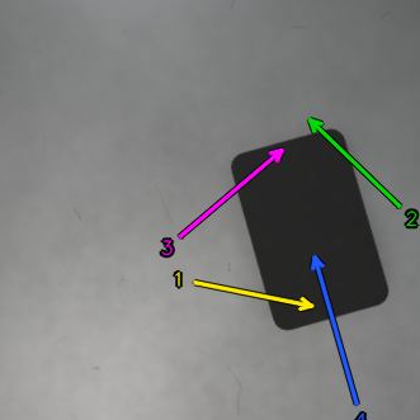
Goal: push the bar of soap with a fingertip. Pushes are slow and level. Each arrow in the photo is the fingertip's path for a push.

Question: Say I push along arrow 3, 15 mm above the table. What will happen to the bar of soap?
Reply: It slides, and turns clockwise by about 35° (seen from above).
